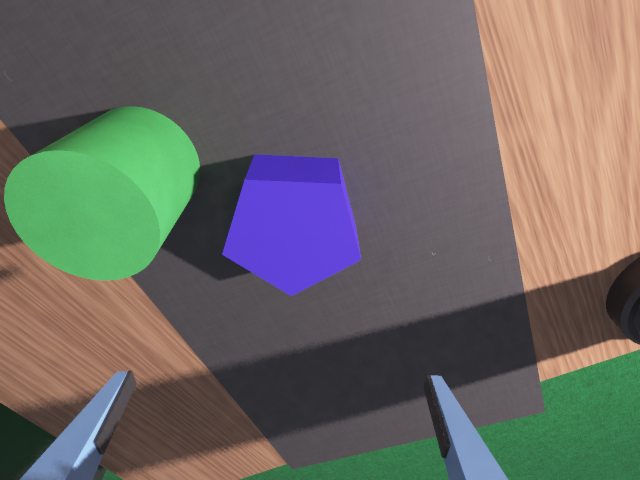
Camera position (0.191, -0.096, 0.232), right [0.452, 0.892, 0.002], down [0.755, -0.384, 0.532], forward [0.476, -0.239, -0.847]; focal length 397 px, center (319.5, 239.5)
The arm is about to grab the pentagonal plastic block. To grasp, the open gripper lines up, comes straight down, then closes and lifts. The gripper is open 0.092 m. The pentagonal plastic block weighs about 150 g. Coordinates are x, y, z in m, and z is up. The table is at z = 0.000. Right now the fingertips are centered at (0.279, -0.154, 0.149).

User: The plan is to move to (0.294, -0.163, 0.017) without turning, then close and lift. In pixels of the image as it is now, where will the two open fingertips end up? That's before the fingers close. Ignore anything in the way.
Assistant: (223, 220) and (370, 223)

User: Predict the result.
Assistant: It's held firmly, and lifts cleanly.

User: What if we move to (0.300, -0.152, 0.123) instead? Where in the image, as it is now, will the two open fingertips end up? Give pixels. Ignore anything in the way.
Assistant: (200, 352) and (432, 355)

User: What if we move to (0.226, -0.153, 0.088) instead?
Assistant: (106, 162) and (346, 167)

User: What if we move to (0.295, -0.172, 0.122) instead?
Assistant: (153, 360) and (380, 363)
